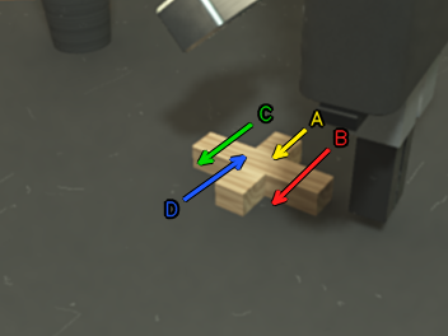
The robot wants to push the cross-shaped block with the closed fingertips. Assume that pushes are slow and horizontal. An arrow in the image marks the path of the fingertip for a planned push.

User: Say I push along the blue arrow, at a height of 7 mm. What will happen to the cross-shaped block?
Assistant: It slides, and turns clockwise by about 15° (seen from above).
